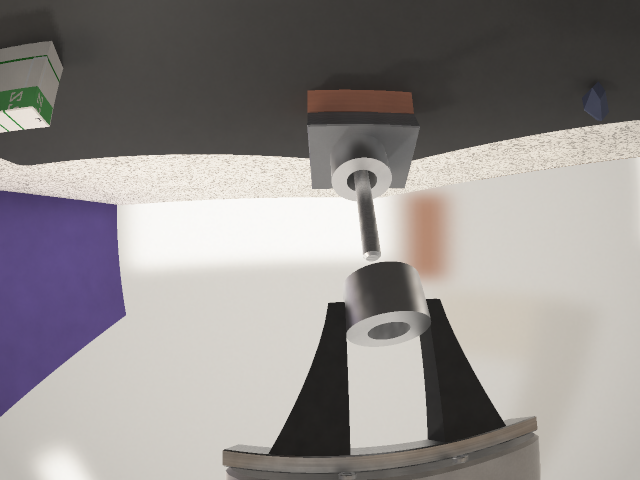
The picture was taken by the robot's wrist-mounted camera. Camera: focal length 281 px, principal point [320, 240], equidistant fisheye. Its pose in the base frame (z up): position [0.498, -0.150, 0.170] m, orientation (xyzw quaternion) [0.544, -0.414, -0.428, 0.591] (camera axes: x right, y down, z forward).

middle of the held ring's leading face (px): [381, 284]
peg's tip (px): [372, 258]
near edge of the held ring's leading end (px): [378, 261]
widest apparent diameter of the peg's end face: 13 px
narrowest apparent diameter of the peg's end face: 6 px
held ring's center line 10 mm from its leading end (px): [385, 307]
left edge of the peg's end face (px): [366, 259]
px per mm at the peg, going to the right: 2.5
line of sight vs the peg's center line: 60°
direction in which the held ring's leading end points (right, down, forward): [-0.03, -0.74, 0.67]

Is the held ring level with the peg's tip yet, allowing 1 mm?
no
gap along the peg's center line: 11.5 mm
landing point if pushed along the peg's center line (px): [378, 259]
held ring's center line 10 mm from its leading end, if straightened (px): [383, 308]

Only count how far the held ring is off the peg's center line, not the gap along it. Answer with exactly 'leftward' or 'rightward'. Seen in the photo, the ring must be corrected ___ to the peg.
leftward

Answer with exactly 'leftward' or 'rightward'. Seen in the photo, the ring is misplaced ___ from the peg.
rightward

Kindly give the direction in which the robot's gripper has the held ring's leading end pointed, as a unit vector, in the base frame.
[-0.69, -0.20, -0.69]

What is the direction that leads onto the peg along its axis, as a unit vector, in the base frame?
[-0.58, -0.19, -0.79]

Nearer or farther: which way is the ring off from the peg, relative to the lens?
Farther

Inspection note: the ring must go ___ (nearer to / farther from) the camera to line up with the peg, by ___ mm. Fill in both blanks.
Nearer to, 1.6 mm

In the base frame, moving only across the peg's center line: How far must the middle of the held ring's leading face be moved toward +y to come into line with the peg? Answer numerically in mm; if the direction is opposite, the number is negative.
2.7

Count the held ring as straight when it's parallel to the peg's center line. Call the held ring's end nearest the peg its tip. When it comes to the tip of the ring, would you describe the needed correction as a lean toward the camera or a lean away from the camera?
Toward

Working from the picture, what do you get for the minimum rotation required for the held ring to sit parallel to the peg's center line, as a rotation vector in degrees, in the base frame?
[1, -8, 1]
